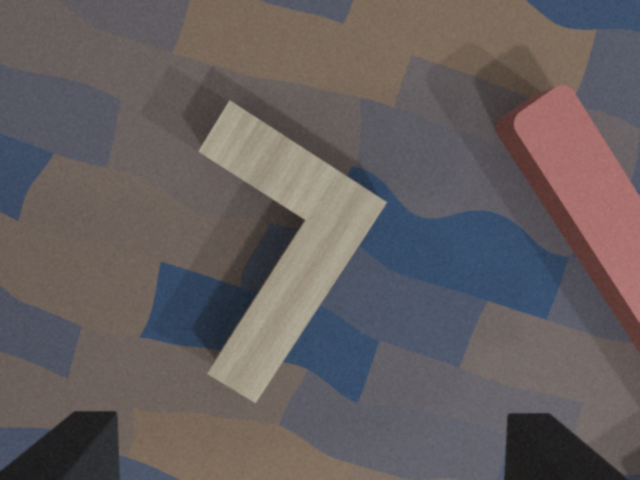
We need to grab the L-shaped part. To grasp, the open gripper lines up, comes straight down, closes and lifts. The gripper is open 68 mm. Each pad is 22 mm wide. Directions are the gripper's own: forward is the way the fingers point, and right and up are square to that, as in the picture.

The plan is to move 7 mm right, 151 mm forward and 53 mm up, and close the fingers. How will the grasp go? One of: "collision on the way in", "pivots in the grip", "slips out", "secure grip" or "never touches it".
collision on the way in

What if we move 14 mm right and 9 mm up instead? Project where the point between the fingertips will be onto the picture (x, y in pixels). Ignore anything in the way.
(394, 424)

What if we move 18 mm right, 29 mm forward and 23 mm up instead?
(394, 307)

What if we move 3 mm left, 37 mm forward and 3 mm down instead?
(302, 401)

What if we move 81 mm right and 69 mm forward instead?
(582, 351)
